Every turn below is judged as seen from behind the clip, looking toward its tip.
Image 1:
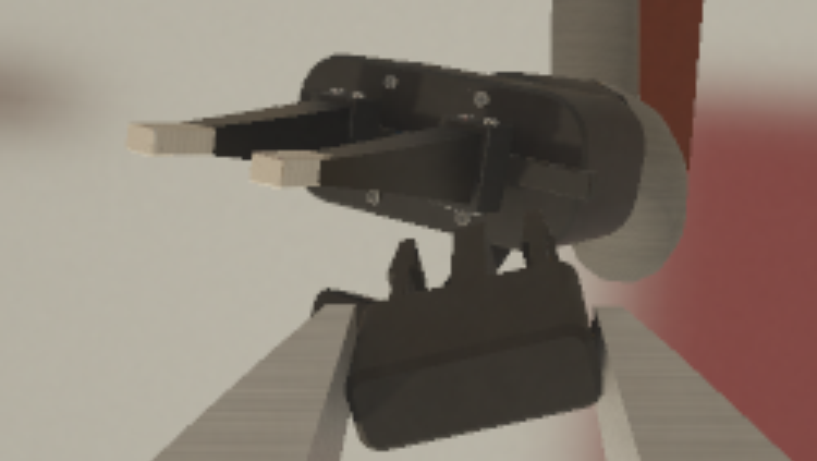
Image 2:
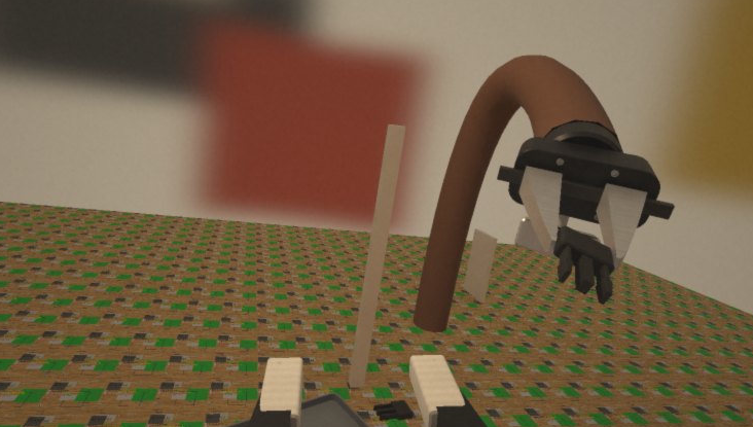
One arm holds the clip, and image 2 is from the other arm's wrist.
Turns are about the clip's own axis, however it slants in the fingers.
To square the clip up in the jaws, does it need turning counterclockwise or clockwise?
clockwise
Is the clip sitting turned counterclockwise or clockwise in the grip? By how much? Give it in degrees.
counterclockwise, 14°
